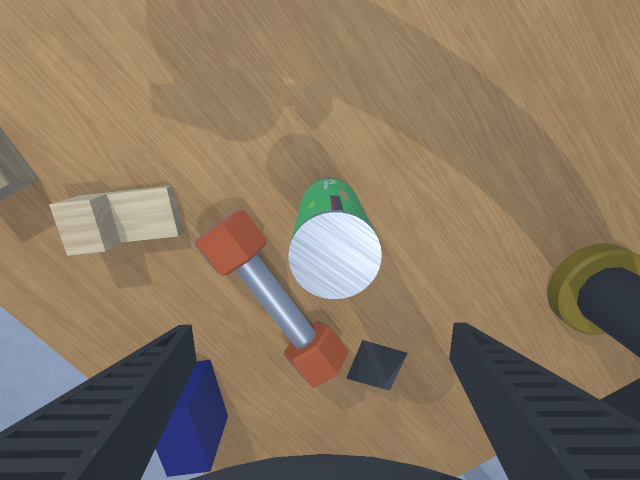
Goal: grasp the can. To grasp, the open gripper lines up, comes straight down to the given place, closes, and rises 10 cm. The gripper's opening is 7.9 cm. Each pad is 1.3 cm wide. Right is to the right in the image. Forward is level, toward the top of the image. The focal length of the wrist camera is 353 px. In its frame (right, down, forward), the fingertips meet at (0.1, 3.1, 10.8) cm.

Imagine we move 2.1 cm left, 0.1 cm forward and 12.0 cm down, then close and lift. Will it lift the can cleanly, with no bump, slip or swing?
No

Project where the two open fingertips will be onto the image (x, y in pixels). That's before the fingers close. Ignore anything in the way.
(225, 229) and (350, 228)

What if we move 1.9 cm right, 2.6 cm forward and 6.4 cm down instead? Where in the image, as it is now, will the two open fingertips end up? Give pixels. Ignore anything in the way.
(277, 213) and (451, 211)

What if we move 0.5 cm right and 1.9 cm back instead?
(215, 392) and (459, 390)
